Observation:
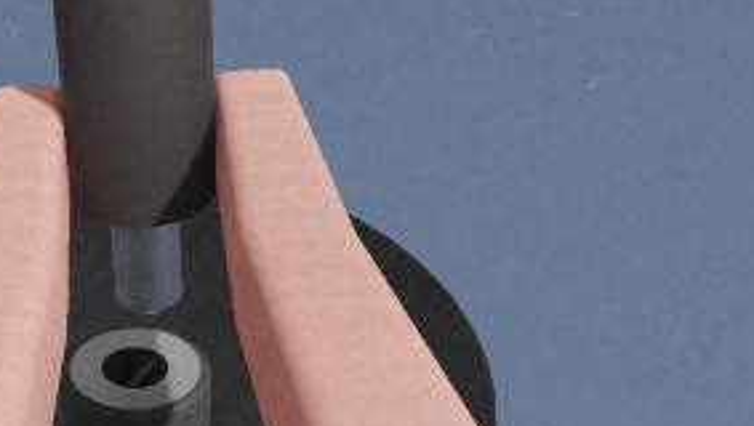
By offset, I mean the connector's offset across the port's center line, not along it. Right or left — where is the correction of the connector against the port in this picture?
Left
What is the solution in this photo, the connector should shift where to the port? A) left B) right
A
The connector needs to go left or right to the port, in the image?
Left
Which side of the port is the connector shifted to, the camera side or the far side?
The far side, 1.0 mm.
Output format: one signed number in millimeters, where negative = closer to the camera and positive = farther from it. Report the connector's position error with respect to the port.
1.0
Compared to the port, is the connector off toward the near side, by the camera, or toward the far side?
Toward the far side, 1.0 mm.
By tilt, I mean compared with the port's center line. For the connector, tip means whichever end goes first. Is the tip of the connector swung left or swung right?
It's swung right.
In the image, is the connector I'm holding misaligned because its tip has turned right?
Yes
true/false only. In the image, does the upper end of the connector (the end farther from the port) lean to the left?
true
